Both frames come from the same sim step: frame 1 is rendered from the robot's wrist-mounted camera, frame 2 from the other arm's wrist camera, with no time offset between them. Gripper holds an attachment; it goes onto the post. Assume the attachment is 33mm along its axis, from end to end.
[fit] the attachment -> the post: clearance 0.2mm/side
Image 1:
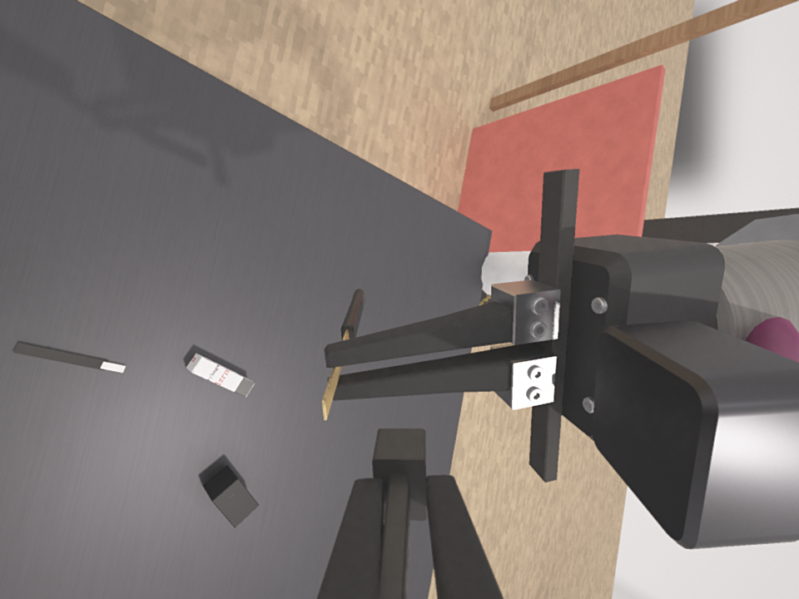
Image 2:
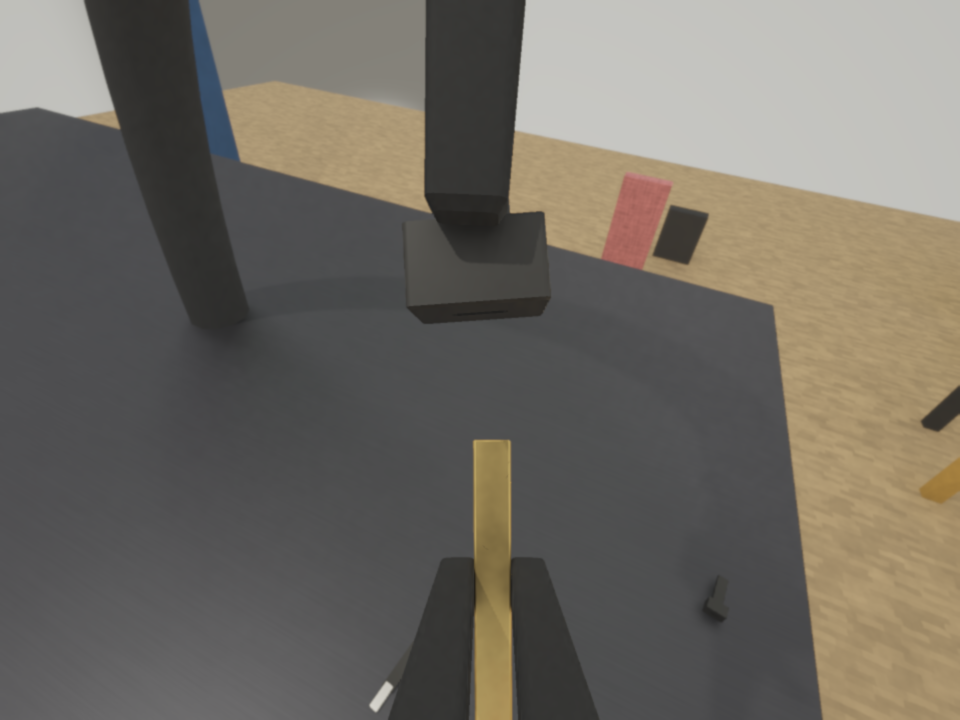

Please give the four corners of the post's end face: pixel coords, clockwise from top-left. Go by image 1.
(320, 401), (324, 401), (326, 420), (323, 420)
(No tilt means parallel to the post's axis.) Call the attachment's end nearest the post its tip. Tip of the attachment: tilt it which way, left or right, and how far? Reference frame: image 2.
3° to the left
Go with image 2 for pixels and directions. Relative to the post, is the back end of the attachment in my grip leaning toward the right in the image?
No
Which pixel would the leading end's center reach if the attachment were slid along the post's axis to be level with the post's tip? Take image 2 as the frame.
(481, 472)
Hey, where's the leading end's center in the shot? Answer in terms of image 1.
(402, 456)
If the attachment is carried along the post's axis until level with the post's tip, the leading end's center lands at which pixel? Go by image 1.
(400, 410)
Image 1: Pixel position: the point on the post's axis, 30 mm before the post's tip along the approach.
(294, 504)
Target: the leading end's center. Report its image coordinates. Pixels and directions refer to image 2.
(480, 313)
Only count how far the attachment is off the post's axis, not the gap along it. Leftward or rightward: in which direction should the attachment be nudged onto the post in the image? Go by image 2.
Rightward
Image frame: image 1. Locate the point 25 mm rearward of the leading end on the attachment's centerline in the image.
(393, 578)
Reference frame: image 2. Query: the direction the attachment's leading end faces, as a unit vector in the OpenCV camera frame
[0.07, 0.99, -0.08]
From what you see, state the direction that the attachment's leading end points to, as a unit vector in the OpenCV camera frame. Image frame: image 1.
[0.06, -0.32, 0.94]
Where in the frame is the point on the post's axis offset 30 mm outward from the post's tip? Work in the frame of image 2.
(490, 244)
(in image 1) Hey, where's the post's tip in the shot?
(323, 411)
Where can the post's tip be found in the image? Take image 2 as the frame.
(491, 440)
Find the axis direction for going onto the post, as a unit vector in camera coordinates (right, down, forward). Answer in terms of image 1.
[-0.03, -0.26, 0.96]
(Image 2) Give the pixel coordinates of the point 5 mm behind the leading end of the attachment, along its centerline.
(477, 268)
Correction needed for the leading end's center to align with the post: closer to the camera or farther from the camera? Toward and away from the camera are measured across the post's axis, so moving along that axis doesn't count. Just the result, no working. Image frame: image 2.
Farther
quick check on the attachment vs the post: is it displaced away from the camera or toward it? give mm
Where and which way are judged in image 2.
toward the camera, 19.5 mm
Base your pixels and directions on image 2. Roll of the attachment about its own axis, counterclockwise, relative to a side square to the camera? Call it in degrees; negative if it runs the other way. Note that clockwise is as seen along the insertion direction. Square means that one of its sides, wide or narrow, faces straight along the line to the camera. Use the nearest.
-2
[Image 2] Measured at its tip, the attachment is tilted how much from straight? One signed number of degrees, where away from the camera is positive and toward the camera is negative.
-5°
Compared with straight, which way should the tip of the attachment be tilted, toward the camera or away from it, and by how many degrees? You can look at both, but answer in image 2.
Away from the camera, 5°
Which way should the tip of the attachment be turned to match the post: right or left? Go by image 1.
Left
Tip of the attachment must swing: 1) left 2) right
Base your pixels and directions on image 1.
1
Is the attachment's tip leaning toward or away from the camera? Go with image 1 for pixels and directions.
It's leaning toward the camera.
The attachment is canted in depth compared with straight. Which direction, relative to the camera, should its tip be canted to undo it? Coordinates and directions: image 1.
Away from the camera
